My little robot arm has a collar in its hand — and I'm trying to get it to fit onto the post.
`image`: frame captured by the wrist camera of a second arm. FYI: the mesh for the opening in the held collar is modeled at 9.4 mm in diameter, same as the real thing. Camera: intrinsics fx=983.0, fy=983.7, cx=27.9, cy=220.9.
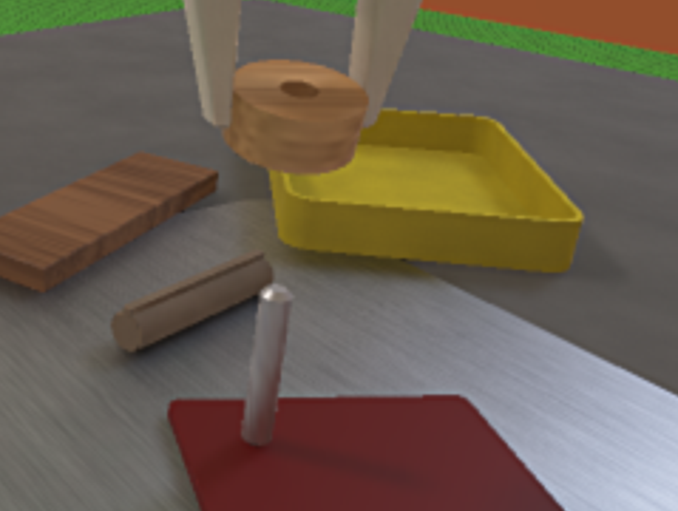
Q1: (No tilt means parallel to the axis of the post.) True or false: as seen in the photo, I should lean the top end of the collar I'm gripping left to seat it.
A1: True
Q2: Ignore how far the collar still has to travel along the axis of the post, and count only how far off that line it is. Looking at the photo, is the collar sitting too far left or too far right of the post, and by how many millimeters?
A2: Too far left, 3 mm
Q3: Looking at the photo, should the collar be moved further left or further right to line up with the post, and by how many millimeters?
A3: Further right, 3 mm
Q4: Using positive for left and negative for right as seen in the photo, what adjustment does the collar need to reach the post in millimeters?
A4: -3 mm
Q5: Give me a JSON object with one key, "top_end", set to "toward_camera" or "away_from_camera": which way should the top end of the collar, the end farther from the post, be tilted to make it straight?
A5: {"top_end": "away_from_camera"}
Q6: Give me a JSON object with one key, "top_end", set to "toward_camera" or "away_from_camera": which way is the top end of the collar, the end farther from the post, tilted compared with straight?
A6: {"top_end": "toward_camera"}
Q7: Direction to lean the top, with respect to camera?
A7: Away from the camera.
